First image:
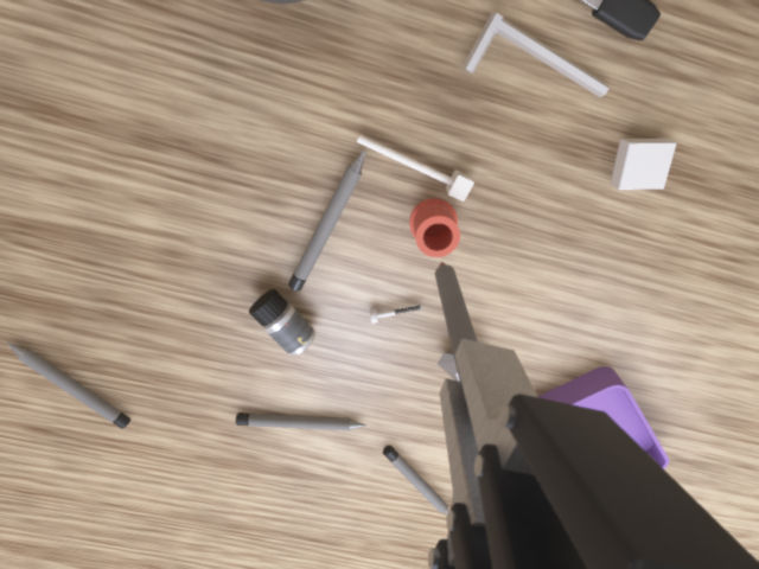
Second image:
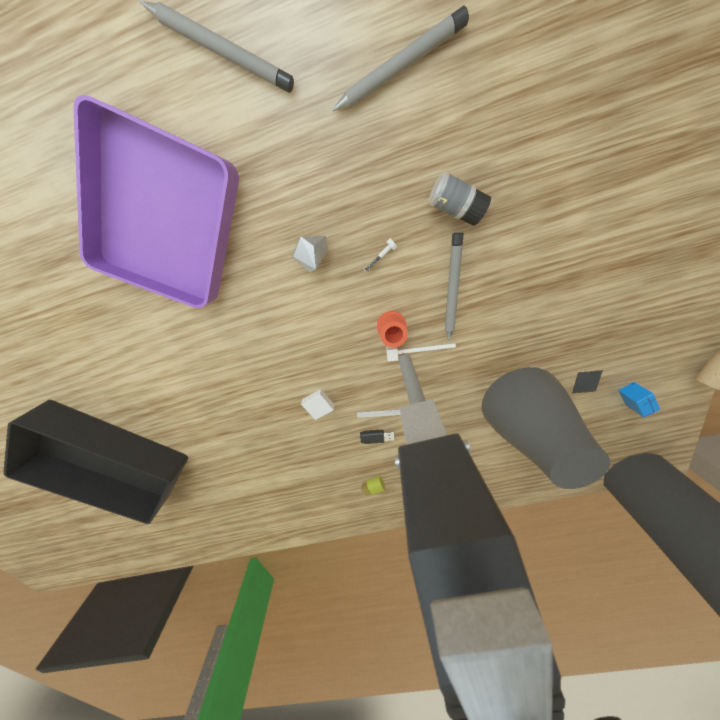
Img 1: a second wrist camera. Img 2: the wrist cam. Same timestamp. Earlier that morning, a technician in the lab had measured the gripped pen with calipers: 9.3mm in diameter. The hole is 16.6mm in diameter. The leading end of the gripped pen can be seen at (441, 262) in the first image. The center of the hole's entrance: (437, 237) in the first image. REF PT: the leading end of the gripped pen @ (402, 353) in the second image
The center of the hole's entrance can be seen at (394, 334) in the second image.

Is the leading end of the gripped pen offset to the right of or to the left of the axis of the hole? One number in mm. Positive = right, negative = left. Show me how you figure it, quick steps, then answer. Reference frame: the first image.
Leading end at (441, 262), hole at (437, 237)
Gap along the axis ≈ 37.1 mm
Pushed straight in, it lands at (433, 233)
Its miss has a component of 3.0 px left
Scale that way ≈ 1.83 px/mm
Offset = 3.0 / 1.83 = 1.6 mm
Answer: -1.6
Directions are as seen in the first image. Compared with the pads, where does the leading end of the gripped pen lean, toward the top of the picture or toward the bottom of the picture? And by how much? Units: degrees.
0°
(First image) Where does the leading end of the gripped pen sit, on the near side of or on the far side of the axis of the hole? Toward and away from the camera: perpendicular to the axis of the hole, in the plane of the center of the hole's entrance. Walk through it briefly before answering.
The first image: leading end at (441, 262), hole at (437, 237)
The second image: leading end at (402, 353), hole at (394, 334)
Let g be the gap along the axis, d the offset away from the first image's camera, and s the offset to the right in the first image
s ≈ -1.6 mm
In the first image it looks 12.0 mm out along the axis: 0.39 g + 0.92 d + 0.01 s = 12.0
In the second image it looks 15.5 mm out along the axis: 0.38 g - 0.78 d + 0.5 s = 15.5
Solving: g = 37.3 mm, d = -2.7 mm
Answer: Near side
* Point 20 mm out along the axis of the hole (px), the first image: (442, 252)
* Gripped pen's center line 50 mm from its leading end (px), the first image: (457, 318)
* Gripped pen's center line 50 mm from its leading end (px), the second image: (413, 387)
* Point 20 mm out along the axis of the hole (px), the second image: (396, 343)
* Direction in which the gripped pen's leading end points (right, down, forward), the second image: [0.00, -0.47, 0.88]
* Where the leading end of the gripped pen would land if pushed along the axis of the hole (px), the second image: (397, 335)
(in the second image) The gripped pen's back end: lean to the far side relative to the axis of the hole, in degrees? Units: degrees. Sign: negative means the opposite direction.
0
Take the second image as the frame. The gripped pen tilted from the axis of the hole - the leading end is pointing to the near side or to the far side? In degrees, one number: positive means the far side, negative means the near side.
0
